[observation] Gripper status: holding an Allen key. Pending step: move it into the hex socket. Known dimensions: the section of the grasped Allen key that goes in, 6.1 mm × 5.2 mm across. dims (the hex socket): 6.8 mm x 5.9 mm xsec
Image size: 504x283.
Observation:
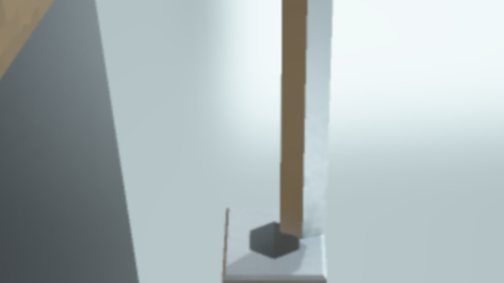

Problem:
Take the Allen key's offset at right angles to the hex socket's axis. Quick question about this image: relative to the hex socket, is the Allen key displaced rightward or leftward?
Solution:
It's displaced rightward.
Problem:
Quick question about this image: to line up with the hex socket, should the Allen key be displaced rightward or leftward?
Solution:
It should be displaced leftward.
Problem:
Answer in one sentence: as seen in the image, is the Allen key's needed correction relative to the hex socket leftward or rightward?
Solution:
Its needed correction is leftward.
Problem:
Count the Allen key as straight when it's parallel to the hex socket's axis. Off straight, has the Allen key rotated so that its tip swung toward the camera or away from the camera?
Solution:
Toward the camera
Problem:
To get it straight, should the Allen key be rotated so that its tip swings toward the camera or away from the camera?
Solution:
Away from the camera
